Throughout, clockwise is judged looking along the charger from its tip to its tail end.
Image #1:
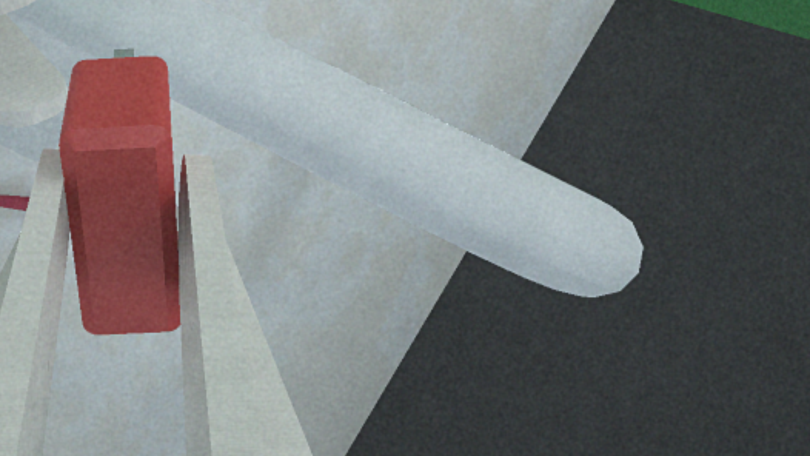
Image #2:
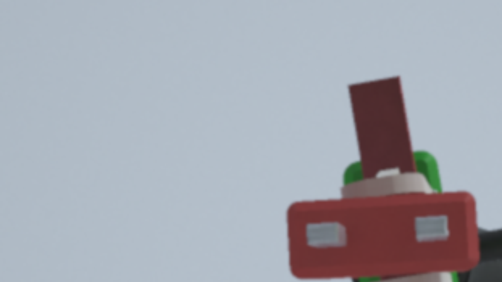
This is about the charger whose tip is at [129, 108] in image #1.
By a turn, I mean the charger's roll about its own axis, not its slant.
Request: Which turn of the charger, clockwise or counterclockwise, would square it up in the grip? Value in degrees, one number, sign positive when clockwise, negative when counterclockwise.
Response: -6
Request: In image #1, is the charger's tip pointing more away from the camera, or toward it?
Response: Away
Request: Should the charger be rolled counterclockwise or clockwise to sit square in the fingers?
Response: Counterclockwise
